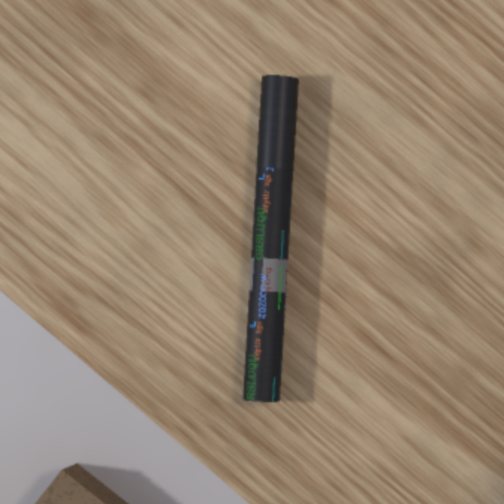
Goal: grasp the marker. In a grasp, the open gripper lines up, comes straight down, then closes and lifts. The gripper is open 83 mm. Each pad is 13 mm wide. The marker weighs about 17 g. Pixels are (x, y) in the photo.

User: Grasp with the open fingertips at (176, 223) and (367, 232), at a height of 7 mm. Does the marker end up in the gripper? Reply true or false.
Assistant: true
